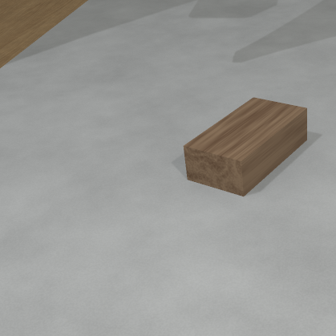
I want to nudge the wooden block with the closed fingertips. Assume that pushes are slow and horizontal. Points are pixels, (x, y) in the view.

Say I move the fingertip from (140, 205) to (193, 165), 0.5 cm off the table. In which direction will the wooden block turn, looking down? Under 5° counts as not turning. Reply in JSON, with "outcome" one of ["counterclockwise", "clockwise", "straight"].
{"outcome": "clockwise"}

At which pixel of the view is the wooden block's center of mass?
(249, 142)
